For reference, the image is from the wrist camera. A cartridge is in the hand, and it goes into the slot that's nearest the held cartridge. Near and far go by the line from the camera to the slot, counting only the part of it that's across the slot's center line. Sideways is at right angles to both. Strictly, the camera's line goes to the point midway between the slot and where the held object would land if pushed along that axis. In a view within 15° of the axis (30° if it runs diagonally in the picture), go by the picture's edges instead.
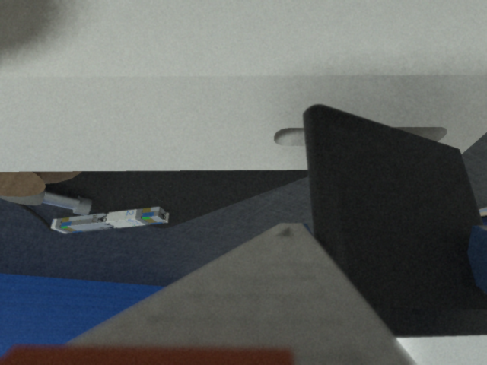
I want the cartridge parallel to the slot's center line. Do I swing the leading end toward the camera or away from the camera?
Away
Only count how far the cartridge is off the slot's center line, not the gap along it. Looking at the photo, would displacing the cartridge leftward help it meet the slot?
Yes
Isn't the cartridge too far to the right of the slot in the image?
Yes
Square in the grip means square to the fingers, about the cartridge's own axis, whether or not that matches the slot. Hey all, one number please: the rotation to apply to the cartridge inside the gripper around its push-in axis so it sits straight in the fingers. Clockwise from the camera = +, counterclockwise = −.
-25°
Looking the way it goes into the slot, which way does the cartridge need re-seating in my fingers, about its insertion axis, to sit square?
Counterclockwise
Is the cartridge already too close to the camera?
Yes
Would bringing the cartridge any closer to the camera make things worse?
Yes
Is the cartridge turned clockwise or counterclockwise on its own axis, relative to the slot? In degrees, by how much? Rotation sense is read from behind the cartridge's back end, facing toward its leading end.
Clockwise, 25°
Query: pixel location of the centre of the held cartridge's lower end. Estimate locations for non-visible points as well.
(388, 134)
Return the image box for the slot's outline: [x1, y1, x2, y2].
[274, 126, 447, 145]
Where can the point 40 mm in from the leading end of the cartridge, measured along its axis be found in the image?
(423, 295)
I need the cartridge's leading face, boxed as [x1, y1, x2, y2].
[303, 105, 459, 157]
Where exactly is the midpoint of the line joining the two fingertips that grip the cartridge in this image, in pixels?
(386, 249)
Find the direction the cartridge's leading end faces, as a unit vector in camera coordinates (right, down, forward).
[-0.01, -0.91, 0.41]
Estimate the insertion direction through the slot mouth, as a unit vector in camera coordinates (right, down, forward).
[-0.01, -0.90, 0.44]
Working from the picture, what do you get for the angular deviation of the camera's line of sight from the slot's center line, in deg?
58°
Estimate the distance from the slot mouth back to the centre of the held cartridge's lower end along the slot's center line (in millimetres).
12 mm
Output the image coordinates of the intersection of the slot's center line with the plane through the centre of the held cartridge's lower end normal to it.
(365, 168)
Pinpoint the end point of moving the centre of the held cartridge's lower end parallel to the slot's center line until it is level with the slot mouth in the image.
(380, 99)
